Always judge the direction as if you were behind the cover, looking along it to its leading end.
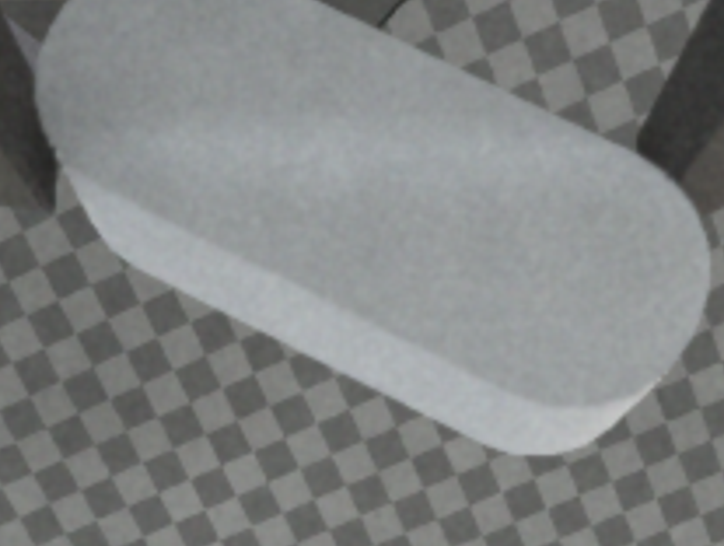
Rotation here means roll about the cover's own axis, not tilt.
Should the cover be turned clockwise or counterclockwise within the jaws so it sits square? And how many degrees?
counterclockwise, 26.9°
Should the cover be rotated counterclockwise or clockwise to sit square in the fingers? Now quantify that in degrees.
counterclockwise, 26.9°
